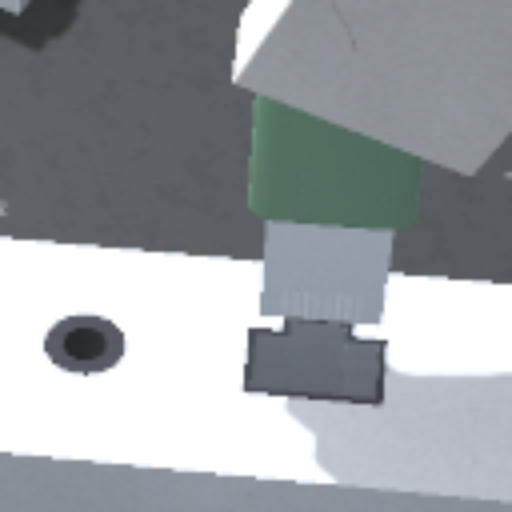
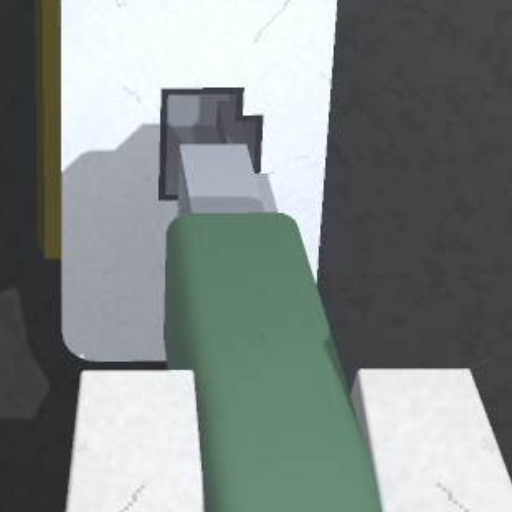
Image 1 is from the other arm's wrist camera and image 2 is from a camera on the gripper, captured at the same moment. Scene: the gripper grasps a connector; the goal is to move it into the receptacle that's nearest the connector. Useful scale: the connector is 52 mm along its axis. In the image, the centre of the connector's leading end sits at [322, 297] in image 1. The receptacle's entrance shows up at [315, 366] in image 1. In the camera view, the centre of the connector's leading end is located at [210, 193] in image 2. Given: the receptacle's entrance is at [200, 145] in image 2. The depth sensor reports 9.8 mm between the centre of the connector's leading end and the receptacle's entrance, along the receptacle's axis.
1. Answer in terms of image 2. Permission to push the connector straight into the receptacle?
Yes. It's lined up and straight, so slide it straight in.
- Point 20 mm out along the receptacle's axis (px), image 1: [332, 221]
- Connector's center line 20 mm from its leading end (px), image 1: [338, 143]
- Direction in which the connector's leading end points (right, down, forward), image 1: [0.02, 0.61, 0.79]
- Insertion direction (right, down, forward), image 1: [0.01, 0.61, 0.79]
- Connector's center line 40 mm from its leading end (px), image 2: [271, 480]
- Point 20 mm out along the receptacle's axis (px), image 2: [222, 253]
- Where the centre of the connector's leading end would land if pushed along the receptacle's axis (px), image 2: [200, 144]
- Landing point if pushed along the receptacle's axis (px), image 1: [314, 365]
